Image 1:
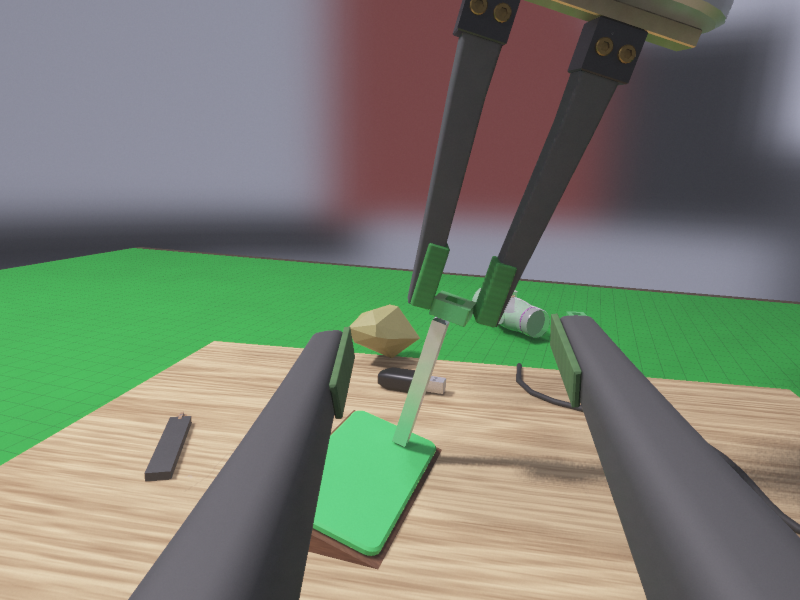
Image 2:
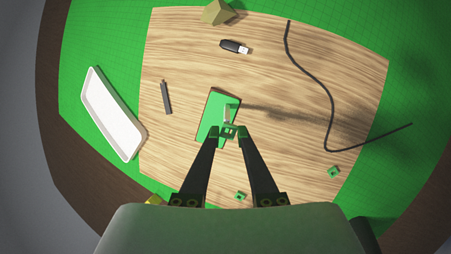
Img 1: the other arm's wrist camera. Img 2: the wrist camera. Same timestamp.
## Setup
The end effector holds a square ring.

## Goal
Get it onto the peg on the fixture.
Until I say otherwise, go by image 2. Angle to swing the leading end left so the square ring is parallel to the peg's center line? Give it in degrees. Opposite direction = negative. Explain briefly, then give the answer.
Leading end at (228, 129)
10 mm back along its center line: (228, 133)
If it were straight, that would be at (228, 133)
The difference has a component of 0.2 px left
At about 1.03 px/mm, that's 0.2 / 1.03 = 0.2 mm
Its tail end leans asin(0.2 / 10) = 1° that way, so its leading end points right
So: +1
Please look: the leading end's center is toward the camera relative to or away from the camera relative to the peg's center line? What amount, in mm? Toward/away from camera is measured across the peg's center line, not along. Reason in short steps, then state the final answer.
Image 2: leading end at (228, 129), peg at (226, 122)
Image 1: leading end at (450, 316), peg at (442, 318)
Let g be the gap along the axis, d the offset away from image 2's camera, and s the offset to the right in image 2
s ≈ 1.7 mm
In image 2 it looks 7.3 mm out along the axis: 0.37 g + 0.93 d - 0.01 s = 7.3
In image 1 it looks 1.7 mm out along the axis: 0.95 g - 0.31 d + 0.06 s = 1.7
Solving: g = 3.8 mm, d = 6.4 mm
So: Away, 6.4 mm
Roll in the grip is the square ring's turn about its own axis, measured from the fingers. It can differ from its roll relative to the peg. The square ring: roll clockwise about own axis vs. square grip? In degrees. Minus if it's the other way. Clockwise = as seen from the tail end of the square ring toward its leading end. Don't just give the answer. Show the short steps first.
Across its leading end, its midline runs from (221, 127) to (235, 131)
Square in the fingers, that would run from (221, 129) to (235, 129)
So it's rolled about 19° clockwise
So: +19
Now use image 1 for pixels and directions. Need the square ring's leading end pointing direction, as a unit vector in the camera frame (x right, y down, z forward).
[-0.26, 0.92, 0.29]
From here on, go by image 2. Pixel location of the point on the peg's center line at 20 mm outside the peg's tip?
(226, 130)
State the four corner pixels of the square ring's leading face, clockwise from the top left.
(223, 120), (237, 125), (232, 137), (219, 133)
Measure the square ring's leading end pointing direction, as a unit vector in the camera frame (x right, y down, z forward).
[0.03, -0.38, 0.93]
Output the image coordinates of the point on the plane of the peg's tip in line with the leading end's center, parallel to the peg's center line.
(228, 128)
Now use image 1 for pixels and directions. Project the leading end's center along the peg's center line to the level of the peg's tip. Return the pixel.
(447, 324)
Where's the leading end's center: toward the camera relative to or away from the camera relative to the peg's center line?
Toward
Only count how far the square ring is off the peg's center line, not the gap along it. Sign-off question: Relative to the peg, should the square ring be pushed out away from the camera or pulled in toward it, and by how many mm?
Out away from the camera, 5.9 mm
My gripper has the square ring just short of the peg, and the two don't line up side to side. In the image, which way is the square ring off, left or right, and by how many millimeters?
Right, 2.9 mm
